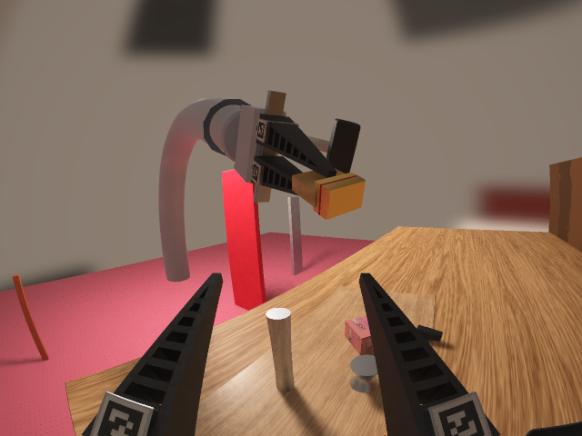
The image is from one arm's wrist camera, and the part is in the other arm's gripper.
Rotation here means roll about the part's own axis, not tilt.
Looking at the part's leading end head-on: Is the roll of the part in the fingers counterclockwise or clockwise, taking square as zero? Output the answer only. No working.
counterclockwise
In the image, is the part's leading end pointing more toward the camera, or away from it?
toward
